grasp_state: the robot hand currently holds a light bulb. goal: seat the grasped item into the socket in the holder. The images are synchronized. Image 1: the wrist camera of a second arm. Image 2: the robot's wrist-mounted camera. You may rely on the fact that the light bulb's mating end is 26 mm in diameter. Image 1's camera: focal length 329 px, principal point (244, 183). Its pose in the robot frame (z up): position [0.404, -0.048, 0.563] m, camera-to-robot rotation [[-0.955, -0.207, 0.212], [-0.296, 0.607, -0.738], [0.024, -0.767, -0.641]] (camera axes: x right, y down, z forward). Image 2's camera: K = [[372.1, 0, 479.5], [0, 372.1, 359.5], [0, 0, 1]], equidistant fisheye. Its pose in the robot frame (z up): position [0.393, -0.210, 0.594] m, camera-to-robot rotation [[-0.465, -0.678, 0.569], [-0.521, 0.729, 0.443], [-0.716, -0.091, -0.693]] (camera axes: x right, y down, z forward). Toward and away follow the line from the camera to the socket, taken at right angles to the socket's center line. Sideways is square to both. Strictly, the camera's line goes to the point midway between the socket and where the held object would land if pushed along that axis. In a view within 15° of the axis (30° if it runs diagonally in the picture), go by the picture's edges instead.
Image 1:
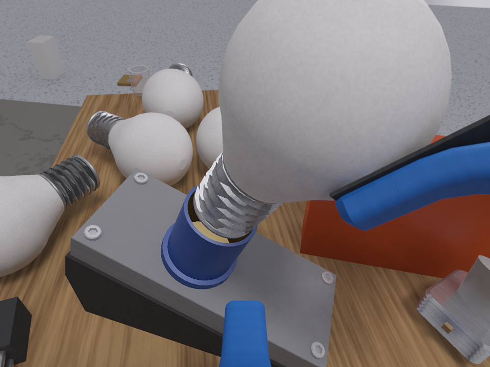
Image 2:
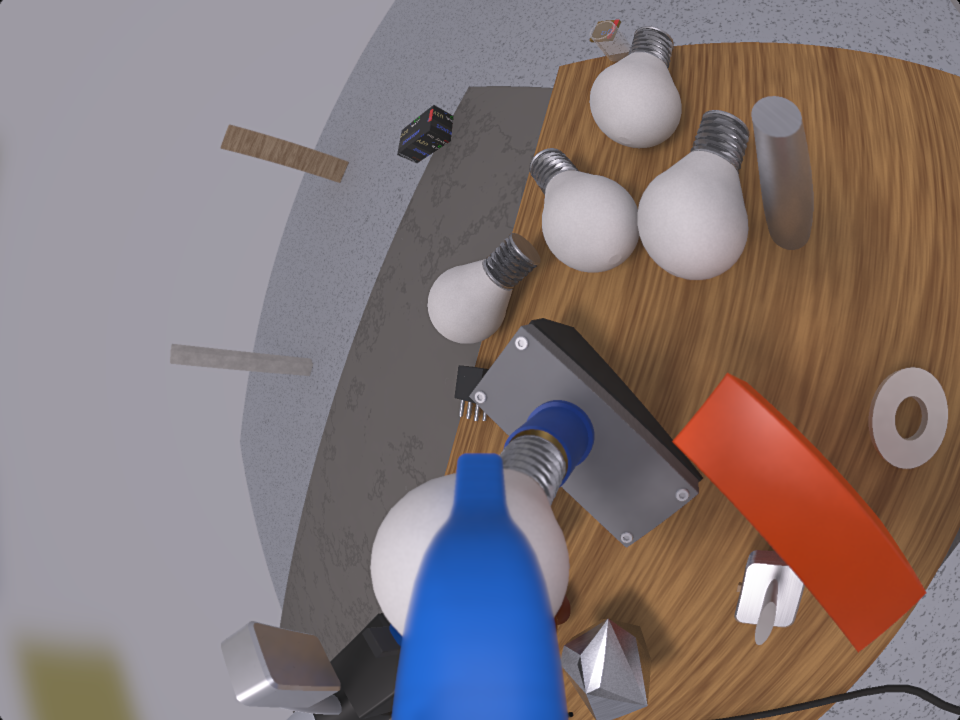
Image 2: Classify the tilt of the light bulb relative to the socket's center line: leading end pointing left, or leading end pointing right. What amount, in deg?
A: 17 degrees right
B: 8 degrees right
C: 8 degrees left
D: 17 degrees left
C
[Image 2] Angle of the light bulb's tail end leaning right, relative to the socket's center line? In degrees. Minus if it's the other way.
8
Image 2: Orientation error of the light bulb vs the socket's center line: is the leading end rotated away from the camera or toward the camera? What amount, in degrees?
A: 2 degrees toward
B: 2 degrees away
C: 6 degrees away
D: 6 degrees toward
A
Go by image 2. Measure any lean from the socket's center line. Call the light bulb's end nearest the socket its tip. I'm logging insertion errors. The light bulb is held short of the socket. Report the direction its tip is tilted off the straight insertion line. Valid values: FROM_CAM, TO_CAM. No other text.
TO_CAM
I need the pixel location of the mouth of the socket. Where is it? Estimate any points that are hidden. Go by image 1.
(222, 212)
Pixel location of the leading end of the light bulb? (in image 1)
(224, 208)
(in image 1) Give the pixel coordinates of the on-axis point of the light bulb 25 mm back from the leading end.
(258, 169)
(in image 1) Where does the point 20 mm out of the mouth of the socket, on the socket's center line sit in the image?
(241, 177)
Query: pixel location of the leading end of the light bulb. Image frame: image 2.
(534, 462)
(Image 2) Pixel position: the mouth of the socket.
(536, 460)
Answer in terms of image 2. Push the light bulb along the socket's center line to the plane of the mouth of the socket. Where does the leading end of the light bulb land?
(536, 460)
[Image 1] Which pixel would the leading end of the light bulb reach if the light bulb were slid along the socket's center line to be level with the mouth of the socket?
(222, 212)
